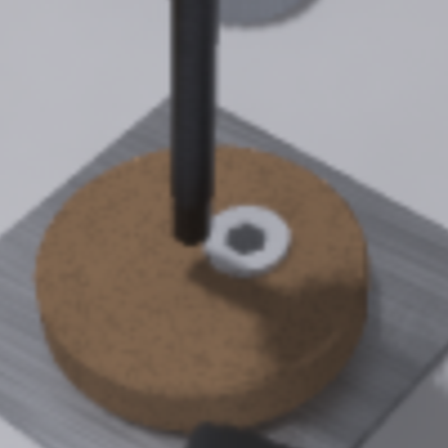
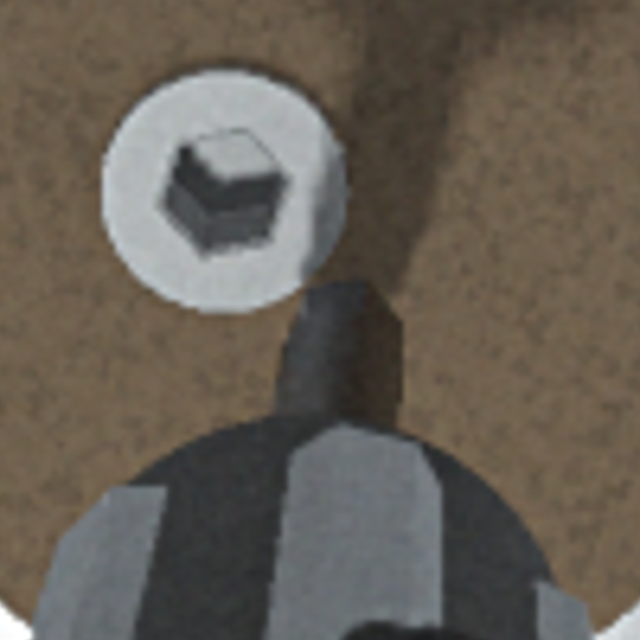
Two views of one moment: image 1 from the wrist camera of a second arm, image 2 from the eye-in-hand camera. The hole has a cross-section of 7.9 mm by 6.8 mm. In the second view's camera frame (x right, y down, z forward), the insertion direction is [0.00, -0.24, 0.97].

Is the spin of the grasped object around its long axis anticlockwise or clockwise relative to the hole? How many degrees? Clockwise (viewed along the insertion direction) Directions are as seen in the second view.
Clockwise, 2°
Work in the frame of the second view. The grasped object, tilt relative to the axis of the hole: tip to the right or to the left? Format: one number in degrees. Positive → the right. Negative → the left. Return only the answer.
2
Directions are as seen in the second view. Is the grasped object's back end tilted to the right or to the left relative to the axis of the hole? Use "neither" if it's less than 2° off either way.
neither
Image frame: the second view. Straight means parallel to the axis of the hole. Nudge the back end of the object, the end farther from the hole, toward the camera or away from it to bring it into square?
Away from it
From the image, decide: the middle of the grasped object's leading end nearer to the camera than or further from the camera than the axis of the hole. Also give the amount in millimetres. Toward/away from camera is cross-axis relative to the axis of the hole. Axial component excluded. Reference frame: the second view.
Further, 6.5 mm
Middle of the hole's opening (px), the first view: (246, 237)
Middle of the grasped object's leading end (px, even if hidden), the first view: (192, 233)
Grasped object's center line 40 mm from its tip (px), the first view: (194, 57)
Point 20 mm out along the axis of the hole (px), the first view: (241, 156)
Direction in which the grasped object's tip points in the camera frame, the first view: [-0.01, 0.67, 0.74]
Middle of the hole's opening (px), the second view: (224, 193)
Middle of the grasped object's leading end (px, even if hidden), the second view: (344, 330)
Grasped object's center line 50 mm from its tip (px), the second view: (321, 556)
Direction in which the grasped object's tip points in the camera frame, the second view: [0.02, -0.18, 0.98]
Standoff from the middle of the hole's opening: 6.3 mm
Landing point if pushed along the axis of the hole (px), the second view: (344, 301)
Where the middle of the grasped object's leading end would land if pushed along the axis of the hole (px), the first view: (194, 258)
